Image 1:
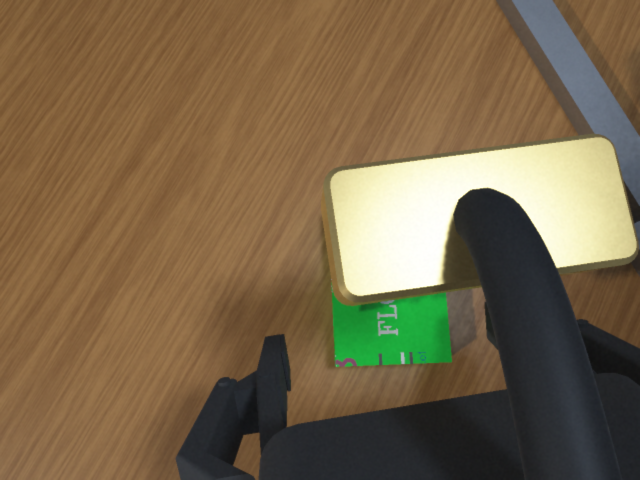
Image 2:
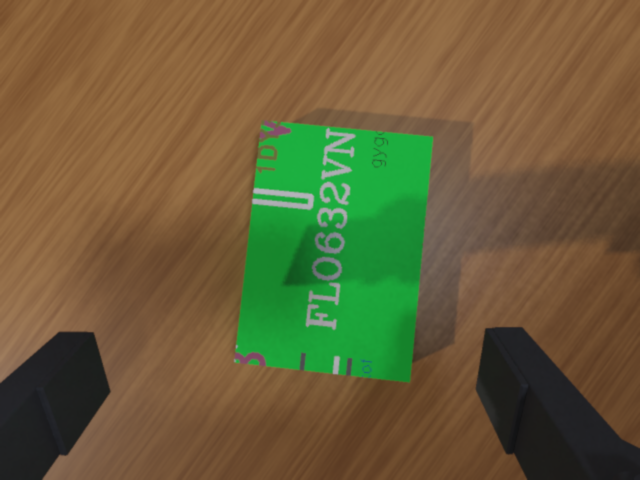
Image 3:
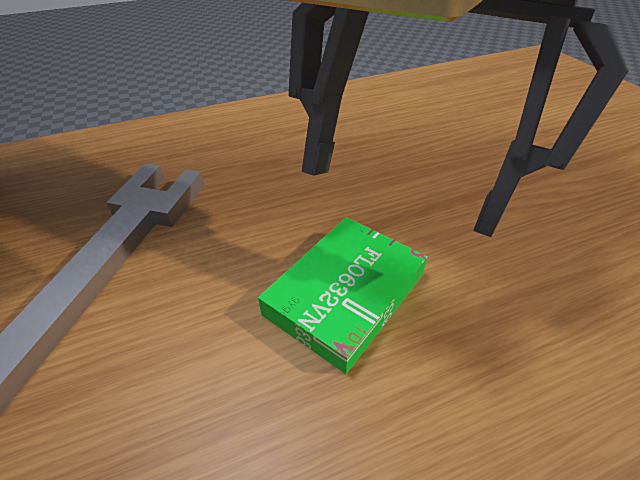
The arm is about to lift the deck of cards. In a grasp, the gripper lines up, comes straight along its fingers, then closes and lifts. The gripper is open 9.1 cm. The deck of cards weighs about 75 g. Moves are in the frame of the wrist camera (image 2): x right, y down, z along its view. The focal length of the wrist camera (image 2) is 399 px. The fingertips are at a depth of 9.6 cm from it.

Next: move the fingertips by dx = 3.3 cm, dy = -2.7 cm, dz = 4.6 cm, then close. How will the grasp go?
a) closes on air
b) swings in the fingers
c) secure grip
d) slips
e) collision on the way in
e
